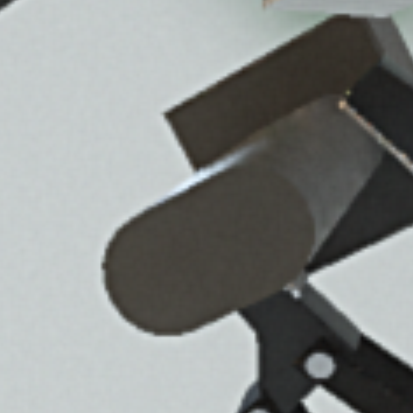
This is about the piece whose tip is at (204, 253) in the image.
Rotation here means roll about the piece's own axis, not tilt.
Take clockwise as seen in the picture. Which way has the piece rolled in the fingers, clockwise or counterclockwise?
Clockwise
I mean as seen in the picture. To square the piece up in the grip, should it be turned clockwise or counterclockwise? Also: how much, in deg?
Counterclockwise, 18°
